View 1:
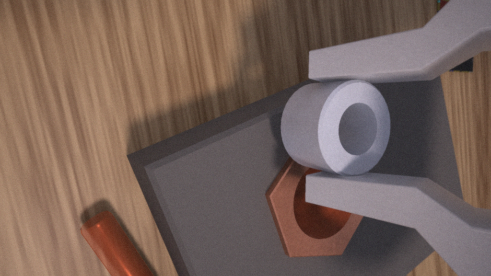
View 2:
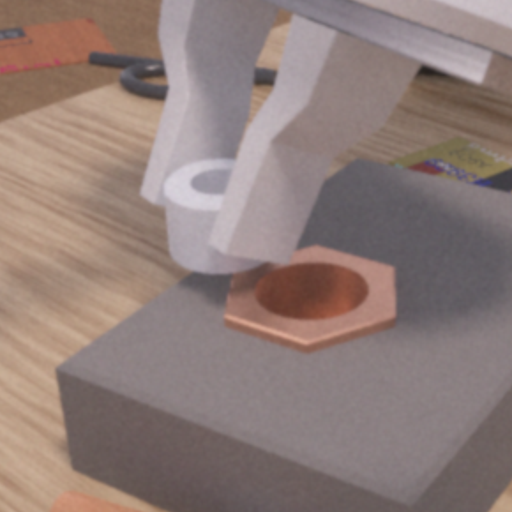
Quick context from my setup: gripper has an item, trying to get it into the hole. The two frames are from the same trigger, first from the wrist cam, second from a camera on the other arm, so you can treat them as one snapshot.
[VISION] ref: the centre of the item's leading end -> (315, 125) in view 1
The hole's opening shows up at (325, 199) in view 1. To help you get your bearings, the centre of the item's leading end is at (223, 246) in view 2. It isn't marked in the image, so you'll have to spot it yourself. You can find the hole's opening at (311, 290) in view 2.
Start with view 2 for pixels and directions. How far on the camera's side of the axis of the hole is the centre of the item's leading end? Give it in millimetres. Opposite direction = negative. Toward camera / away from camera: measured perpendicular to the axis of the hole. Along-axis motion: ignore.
-14.9
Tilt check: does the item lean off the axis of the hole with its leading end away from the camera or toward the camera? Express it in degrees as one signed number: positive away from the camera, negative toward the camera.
1
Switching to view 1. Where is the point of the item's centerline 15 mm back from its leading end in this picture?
(357, 129)
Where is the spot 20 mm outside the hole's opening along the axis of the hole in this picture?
(380, 217)
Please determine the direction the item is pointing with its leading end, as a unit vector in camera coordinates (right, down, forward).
[-0.46, -0.09, 0.88]
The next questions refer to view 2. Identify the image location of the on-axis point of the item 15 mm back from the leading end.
(219, 183)
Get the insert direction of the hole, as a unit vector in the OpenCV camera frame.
[0.02, 0.86, 0.50]
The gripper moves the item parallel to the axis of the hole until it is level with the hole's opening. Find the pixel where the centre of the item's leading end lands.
(224, 259)
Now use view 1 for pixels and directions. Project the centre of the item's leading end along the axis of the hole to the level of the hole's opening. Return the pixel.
(308, 125)
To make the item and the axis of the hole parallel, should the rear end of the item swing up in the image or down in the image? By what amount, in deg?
Up, 1 degree
